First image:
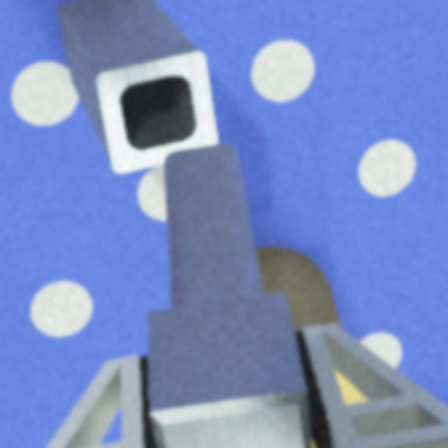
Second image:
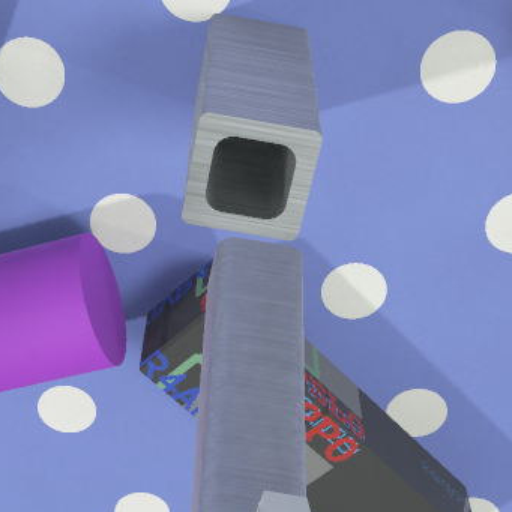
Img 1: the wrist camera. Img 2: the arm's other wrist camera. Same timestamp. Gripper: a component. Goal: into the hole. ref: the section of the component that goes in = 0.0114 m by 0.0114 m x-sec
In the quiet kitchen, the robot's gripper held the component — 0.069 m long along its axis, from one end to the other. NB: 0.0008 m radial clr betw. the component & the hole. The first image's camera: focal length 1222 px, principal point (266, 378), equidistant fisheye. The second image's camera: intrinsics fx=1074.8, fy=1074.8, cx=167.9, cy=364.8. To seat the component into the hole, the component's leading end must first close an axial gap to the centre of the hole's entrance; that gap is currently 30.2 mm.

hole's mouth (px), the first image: (158, 113)
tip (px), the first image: (203, 180)
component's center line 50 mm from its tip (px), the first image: (226, 364)
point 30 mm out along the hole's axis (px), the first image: (200, 177)
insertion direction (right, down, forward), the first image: [-0.29, -0.52, 0.81]
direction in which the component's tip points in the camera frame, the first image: [-0.10, -0.57, 0.81]
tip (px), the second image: (254, 274)
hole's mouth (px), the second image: (250, 178)
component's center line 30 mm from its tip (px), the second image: (248, 449)
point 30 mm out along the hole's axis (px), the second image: (249, 275)
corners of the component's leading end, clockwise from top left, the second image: (219, 234), (306, 248), (286, 311), (204, 298)
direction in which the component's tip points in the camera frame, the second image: [0.08, -0.72, 0.69]
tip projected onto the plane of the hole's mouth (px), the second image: (253, 177)
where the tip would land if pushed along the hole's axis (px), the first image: (161, 115)

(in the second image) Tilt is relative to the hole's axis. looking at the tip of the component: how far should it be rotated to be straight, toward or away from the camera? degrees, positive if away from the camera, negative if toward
+12°

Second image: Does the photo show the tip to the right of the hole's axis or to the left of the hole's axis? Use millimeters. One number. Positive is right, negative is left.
0.6

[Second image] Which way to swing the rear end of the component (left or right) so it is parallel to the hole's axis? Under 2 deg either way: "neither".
neither

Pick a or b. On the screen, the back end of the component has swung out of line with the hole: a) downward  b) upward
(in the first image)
a

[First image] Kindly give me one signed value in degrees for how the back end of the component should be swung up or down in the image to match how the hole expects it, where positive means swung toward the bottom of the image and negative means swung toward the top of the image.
-2°
